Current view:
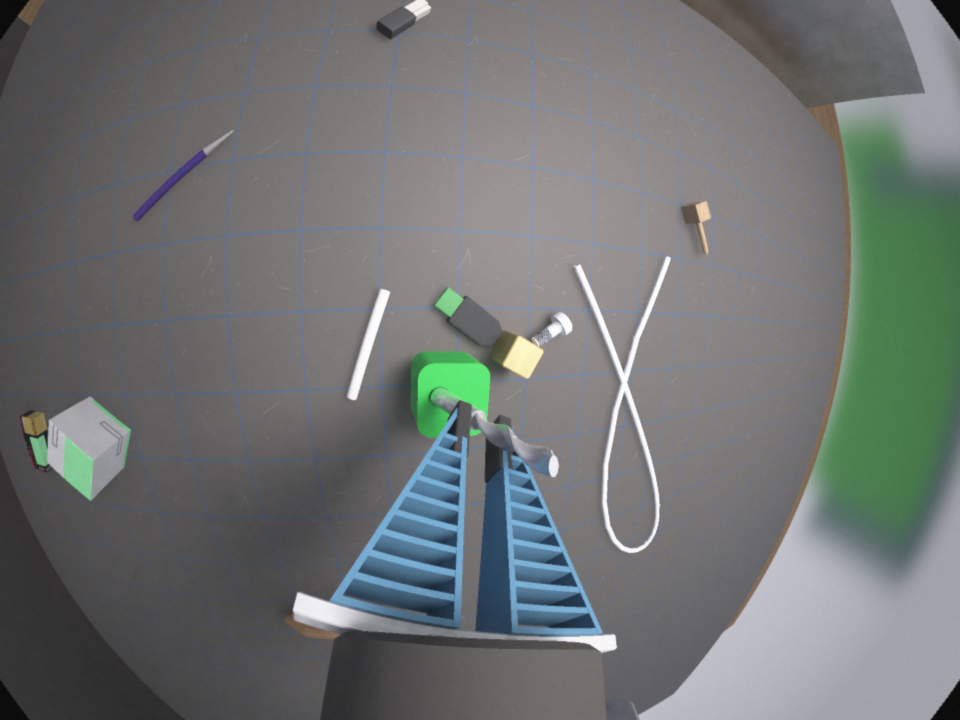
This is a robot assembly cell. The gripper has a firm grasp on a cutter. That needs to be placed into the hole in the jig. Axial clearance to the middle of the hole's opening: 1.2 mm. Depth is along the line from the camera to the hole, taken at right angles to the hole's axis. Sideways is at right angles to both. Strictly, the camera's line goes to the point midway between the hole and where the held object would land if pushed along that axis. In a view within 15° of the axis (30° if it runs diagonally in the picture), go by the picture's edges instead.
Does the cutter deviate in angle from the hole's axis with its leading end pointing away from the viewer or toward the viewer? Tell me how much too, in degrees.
Toward, 8°
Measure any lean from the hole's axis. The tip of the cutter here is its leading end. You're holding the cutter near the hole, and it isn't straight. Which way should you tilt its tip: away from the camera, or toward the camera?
away
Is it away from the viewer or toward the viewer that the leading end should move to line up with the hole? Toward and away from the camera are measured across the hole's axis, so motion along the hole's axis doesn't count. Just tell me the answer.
Away
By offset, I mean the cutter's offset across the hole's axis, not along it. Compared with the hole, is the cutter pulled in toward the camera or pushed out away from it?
Pulled in
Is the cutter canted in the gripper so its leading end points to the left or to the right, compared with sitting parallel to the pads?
Left
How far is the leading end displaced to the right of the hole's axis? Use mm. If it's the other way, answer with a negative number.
0.0
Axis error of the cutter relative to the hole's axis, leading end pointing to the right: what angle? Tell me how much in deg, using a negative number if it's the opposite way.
-14
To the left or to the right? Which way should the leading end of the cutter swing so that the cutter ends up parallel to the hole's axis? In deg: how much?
Right, 14°
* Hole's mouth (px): [439, 397]
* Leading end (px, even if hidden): [438, 396]
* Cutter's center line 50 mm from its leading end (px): [492, 429]
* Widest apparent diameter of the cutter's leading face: 14 px
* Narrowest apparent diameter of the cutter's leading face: 12 px
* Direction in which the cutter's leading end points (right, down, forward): [-0.55, -0.20, 0.81]
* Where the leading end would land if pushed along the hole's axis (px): [437, 395]
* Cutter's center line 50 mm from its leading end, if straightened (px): [461, 434]
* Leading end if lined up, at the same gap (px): [439, 398]
